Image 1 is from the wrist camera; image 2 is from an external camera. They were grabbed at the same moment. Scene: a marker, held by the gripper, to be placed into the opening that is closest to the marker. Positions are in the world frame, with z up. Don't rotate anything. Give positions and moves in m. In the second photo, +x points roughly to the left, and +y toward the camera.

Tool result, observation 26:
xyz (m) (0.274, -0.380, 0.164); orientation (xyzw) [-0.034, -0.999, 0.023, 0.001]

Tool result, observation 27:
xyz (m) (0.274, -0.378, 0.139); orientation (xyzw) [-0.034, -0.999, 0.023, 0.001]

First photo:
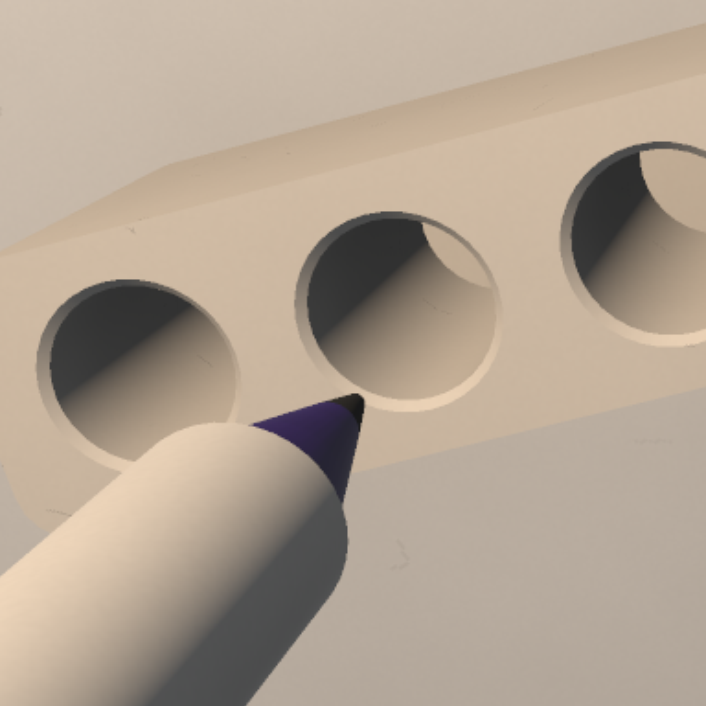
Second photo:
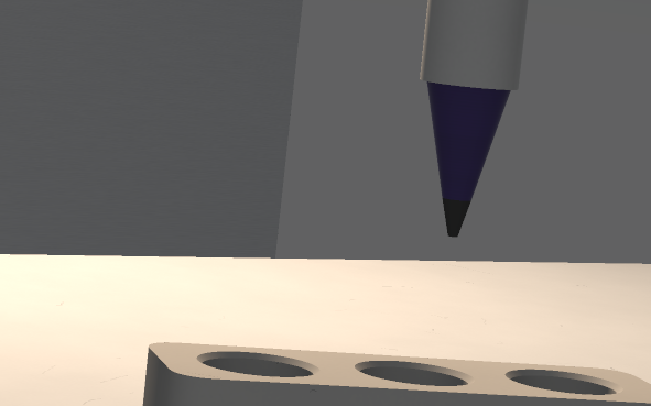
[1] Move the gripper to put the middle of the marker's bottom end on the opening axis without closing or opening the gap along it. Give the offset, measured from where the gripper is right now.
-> (0.004, 0.000, 0.000)

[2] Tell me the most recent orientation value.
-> [-0.034, -0.999, 0.023, 0.001]
